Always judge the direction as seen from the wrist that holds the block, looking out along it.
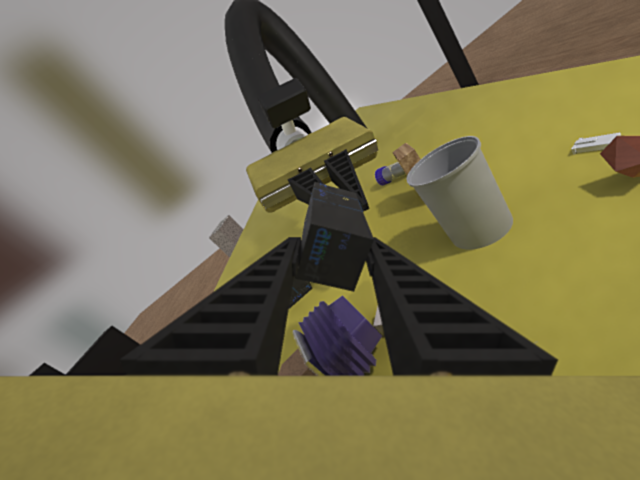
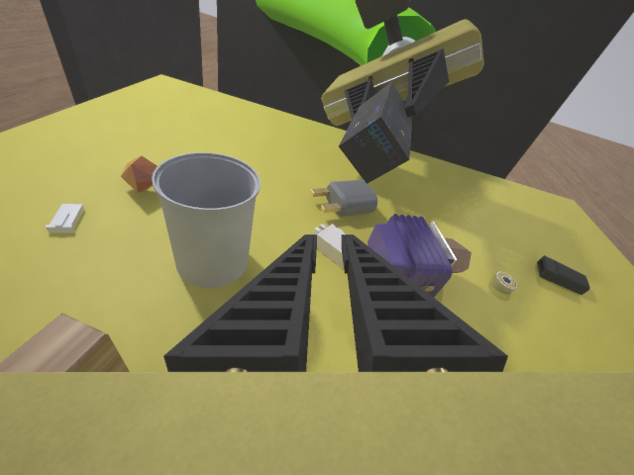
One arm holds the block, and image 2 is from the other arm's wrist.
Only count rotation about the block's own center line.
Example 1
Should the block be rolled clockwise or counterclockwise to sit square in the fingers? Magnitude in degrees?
Counterclockwise, 16 deg
